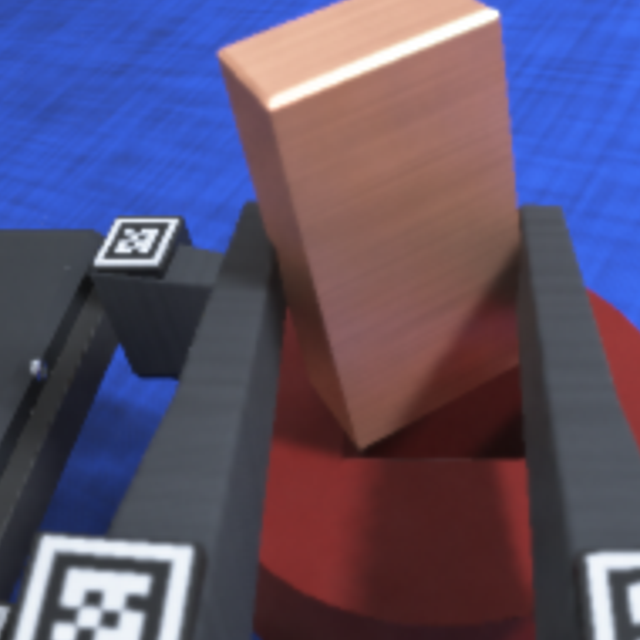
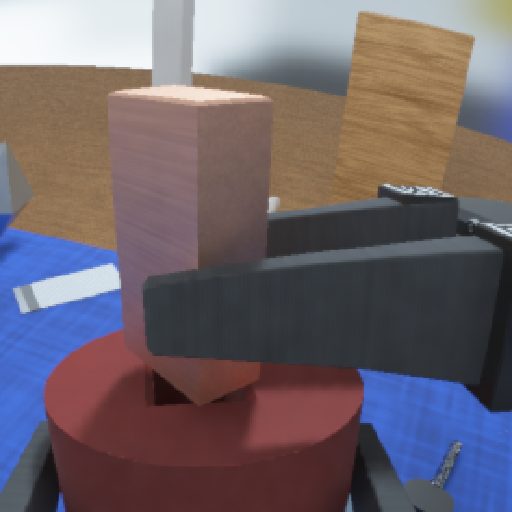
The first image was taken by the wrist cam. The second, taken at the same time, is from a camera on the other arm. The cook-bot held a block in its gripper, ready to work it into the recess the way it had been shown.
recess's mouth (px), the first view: (468, 399)
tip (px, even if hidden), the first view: (419, 373)
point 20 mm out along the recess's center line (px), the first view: (474, 310)
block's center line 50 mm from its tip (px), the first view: (370, 110)
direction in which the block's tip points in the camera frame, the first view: [0.13, 0.78, 0.61]
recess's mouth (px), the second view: (193, 365)
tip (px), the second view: (188, 364)
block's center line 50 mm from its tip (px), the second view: (185, 151)
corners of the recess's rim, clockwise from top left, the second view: (150, 341), (225, 336), (247, 395), (154, 402)
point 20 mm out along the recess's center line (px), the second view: (191, 289)
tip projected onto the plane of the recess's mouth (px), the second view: (189, 379)
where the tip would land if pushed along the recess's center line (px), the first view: (419, 390)
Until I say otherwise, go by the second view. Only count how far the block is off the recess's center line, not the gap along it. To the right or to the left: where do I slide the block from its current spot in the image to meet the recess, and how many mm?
To the right, 1.2 mm
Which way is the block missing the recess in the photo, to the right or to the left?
It's missing it to the left.
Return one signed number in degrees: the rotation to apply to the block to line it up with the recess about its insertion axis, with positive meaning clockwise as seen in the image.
31
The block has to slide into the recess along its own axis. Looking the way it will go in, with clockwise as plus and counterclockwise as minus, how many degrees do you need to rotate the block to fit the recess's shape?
+31°
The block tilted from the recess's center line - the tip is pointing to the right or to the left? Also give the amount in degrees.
left, 1 deg
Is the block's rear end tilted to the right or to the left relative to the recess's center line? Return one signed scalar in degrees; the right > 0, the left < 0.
1
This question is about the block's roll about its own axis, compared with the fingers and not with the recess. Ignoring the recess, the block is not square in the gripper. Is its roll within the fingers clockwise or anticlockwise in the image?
Anticlockwise
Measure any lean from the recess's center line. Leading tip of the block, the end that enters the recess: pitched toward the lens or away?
Away
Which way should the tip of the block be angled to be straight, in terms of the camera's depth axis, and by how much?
Toward the camera, 8°
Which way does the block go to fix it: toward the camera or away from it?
Away from the camera, 7.9 mm.
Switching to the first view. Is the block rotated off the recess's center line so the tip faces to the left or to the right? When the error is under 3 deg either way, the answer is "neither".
right
